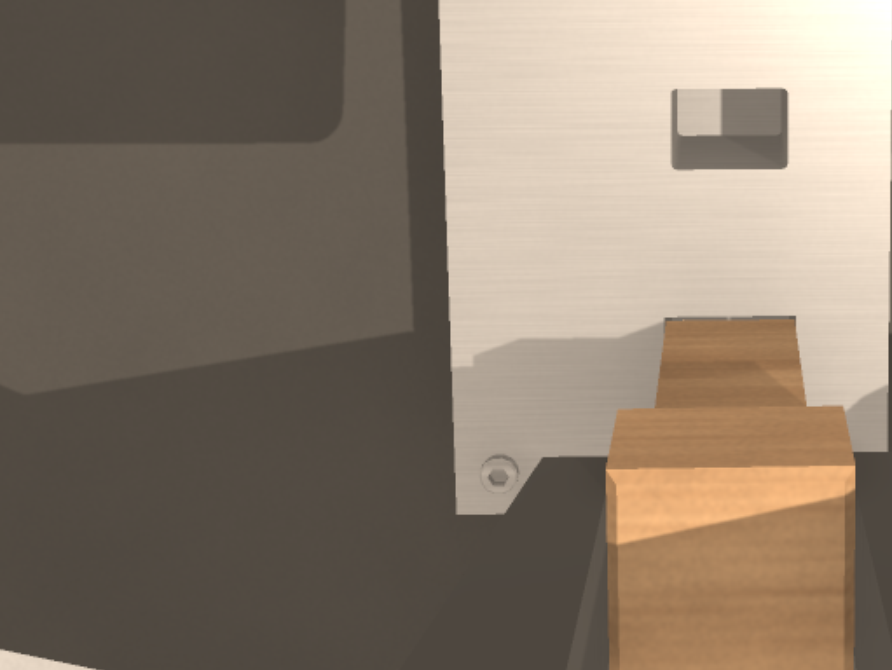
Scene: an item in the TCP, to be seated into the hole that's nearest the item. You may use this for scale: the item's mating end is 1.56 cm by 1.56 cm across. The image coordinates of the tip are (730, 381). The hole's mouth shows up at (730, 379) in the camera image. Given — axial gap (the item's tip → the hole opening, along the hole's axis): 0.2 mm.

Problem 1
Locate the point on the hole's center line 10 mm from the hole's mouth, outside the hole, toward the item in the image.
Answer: (730, 412)
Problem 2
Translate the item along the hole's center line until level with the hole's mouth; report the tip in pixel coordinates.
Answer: (730, 380)
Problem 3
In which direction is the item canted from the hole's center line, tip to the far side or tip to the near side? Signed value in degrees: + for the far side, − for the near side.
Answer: 0.0
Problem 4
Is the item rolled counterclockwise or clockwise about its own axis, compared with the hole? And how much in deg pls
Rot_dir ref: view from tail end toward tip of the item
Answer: 0.0°
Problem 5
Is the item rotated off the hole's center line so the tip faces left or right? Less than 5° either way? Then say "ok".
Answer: ok
